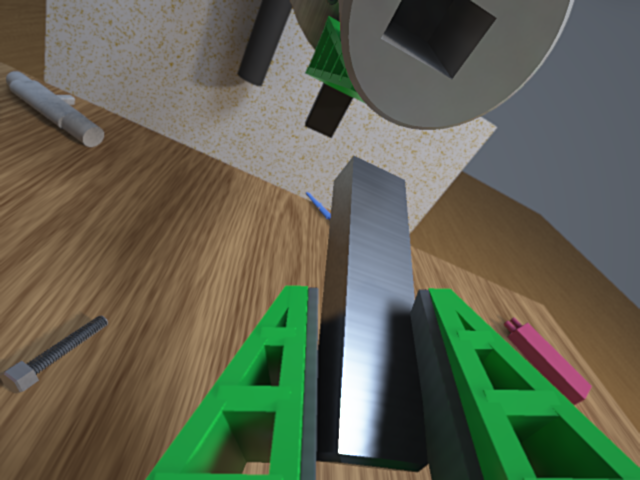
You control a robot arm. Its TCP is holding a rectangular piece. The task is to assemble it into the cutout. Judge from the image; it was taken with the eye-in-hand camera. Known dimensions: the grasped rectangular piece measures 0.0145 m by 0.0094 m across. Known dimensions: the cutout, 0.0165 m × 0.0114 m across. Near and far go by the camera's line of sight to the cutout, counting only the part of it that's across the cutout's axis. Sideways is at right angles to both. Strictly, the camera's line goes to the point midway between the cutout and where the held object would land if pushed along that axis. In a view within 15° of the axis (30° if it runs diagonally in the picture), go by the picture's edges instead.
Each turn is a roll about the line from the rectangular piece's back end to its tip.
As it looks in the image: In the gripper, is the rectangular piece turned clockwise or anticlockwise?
Clockwise
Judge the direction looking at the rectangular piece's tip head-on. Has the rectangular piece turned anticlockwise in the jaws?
Yes
